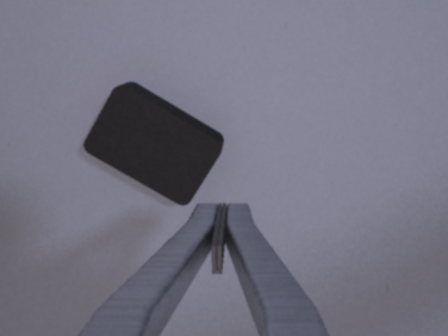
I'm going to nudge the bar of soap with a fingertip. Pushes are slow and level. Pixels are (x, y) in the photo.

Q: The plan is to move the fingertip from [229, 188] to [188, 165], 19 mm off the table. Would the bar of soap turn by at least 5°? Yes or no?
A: No
